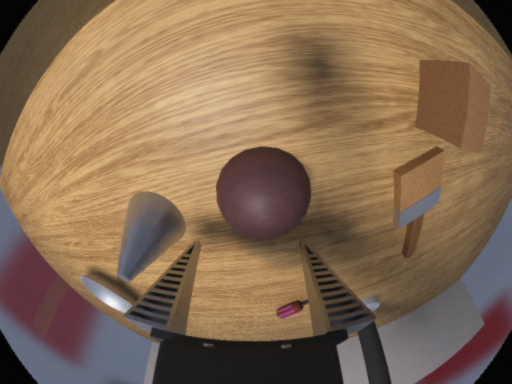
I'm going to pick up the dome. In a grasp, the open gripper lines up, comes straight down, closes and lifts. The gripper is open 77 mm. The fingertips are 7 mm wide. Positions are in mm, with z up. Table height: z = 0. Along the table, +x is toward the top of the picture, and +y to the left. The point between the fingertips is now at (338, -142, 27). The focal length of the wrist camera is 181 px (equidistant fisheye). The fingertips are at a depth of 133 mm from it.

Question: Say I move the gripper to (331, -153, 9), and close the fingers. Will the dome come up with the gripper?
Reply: No.

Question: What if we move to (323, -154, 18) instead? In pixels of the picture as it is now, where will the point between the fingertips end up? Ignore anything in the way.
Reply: (264, 248)

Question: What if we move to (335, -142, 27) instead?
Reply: (249, 248)
